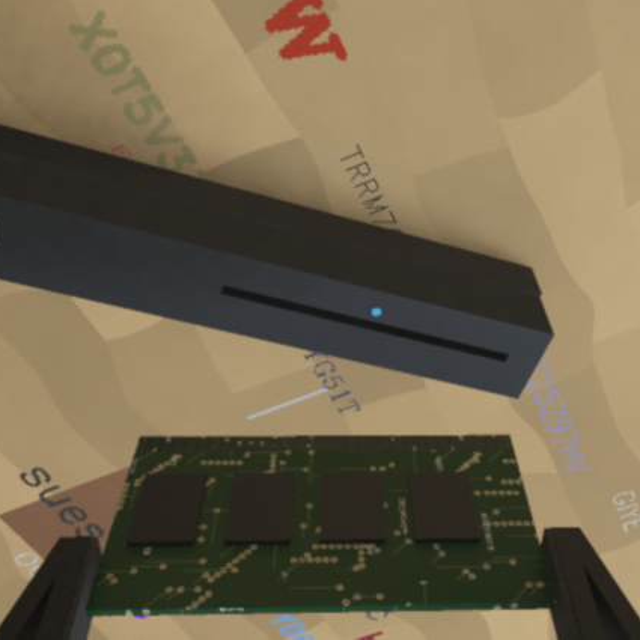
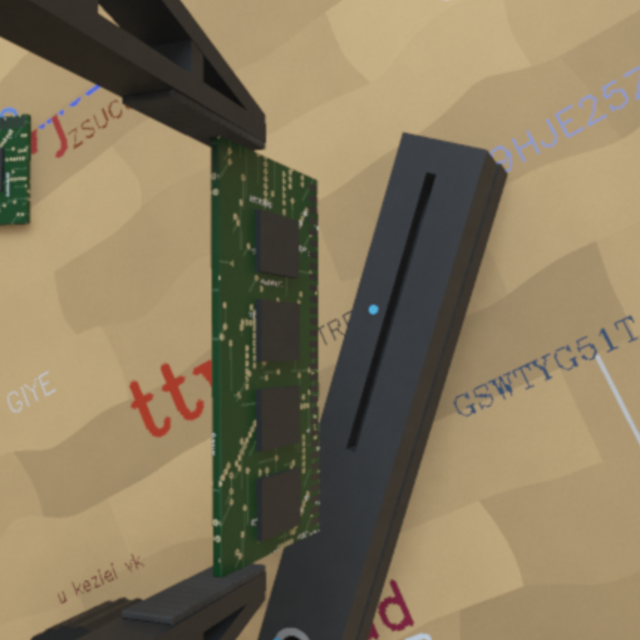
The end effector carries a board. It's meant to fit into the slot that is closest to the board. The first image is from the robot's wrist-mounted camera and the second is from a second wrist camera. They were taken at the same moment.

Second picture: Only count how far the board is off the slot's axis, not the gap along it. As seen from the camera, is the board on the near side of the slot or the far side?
far
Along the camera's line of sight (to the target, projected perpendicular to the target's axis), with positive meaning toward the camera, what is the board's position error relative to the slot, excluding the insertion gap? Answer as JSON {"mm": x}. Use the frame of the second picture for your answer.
{"mm": -2.7}
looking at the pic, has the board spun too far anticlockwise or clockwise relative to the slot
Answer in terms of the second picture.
anticlockwise
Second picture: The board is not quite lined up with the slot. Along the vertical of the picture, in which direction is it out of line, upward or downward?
Downward
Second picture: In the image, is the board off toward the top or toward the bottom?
Bottom
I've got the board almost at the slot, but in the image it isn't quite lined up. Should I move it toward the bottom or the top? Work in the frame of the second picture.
top
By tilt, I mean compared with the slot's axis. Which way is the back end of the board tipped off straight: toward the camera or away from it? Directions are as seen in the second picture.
The back end is tipped away from the camera.
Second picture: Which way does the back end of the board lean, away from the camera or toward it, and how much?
Away from the camera, 3 degrees.
